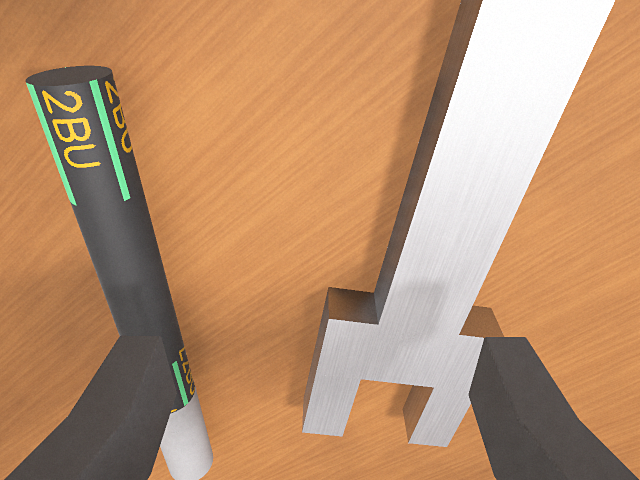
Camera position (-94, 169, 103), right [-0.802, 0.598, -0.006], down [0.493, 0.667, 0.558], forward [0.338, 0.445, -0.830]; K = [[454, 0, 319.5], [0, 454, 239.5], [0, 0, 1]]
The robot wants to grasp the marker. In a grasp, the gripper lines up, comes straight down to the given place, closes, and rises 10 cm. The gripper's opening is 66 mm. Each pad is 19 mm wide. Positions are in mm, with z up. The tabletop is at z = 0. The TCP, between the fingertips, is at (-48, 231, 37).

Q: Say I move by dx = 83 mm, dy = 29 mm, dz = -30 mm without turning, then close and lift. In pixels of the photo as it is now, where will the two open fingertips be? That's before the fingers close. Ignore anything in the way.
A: (93, 435) and (276, 436)

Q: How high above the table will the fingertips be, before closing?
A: 7 mm

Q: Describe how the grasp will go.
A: It's held firmly, and lifts cleanly.
